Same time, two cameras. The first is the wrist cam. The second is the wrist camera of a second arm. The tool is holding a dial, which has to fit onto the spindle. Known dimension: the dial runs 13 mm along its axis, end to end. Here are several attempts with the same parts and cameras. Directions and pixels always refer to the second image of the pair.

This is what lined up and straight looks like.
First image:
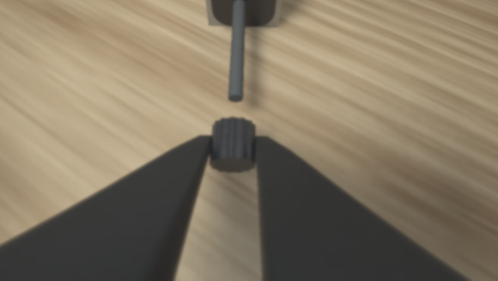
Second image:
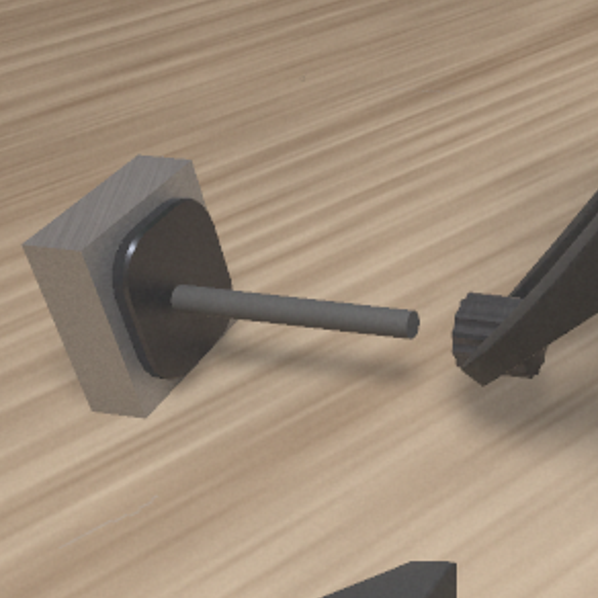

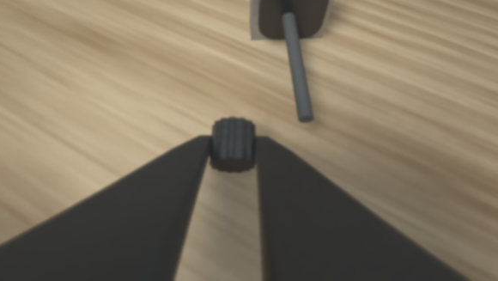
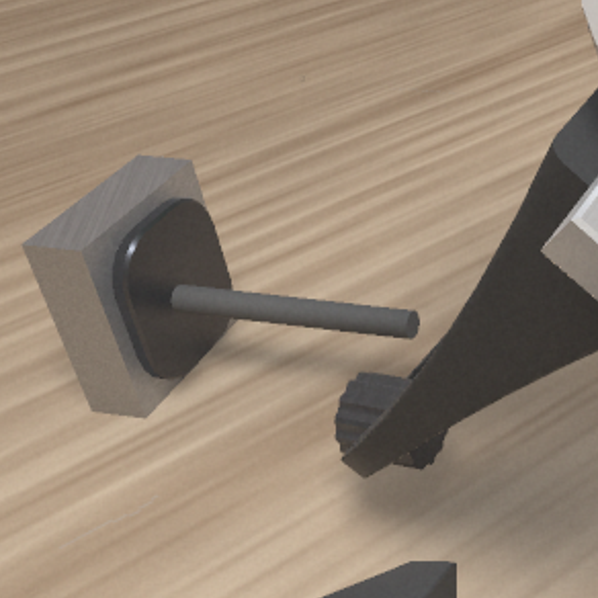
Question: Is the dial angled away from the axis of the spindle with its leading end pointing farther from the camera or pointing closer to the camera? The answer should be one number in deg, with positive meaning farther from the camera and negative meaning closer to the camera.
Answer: 3

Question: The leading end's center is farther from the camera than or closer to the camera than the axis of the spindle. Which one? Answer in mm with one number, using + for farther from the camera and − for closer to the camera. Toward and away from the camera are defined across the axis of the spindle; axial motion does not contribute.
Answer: -17.5

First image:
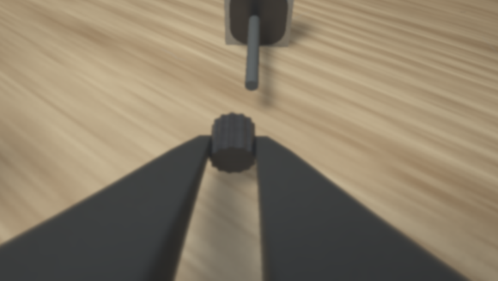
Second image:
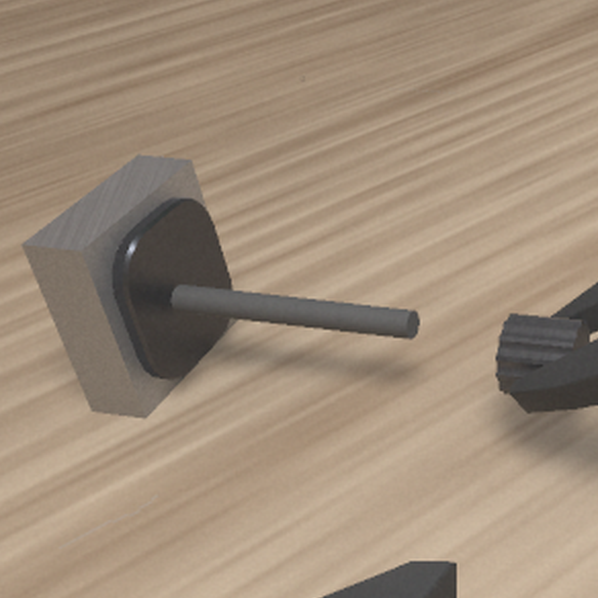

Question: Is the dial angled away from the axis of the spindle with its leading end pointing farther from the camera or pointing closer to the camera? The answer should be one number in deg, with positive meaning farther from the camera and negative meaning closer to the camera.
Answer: -3

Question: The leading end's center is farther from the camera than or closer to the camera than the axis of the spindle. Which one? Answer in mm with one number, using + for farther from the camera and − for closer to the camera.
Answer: -4.4

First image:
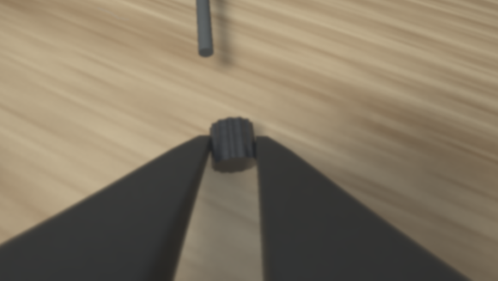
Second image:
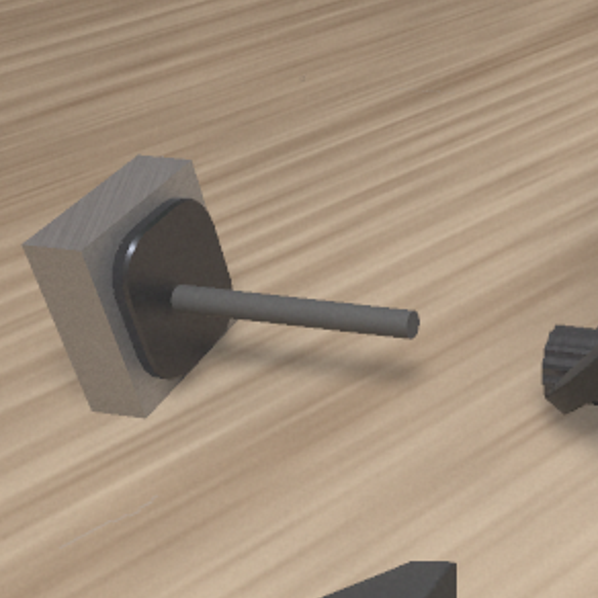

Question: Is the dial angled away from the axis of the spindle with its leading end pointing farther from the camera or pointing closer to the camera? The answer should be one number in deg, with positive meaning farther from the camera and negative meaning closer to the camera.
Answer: 0

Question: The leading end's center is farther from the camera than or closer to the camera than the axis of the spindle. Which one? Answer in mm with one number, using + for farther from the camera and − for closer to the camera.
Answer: 11.0

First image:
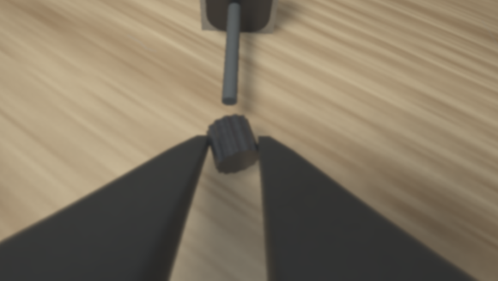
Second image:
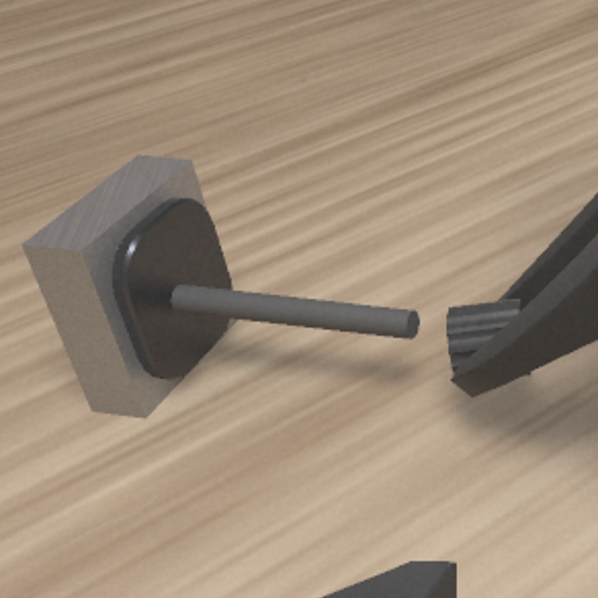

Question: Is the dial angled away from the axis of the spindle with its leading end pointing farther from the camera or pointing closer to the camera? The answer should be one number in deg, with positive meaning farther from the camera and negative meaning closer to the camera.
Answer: -13

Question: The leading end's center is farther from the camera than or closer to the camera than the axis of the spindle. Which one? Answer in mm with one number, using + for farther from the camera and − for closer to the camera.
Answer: 2.1
